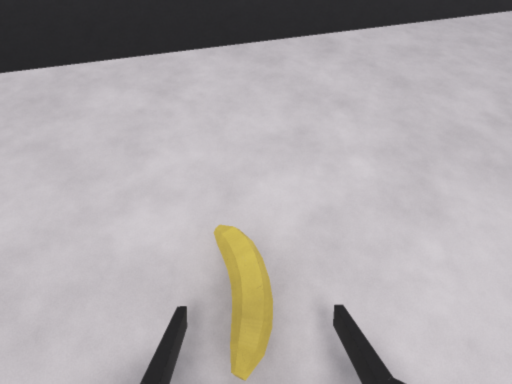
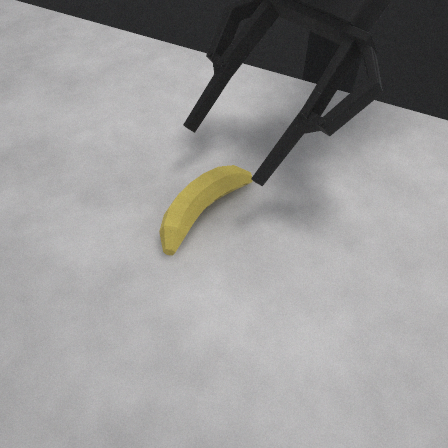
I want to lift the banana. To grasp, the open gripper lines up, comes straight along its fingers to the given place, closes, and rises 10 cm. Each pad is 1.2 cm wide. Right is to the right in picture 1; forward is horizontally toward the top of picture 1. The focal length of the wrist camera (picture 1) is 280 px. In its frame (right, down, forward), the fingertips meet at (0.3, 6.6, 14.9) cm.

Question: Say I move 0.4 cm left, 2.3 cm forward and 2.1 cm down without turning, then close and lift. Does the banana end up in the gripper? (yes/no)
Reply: yes

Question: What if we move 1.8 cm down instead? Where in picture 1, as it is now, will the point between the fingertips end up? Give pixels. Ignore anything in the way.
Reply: (259, 325)

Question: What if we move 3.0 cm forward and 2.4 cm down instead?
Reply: (258, 279)

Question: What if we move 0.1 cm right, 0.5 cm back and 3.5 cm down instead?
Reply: (260, 343)

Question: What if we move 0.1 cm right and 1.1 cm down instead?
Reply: (261, 322)

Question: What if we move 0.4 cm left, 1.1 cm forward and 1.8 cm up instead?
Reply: (254, 282)

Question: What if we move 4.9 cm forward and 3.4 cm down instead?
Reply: (257, 261)

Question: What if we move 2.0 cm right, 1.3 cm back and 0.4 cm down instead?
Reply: (299, 345)
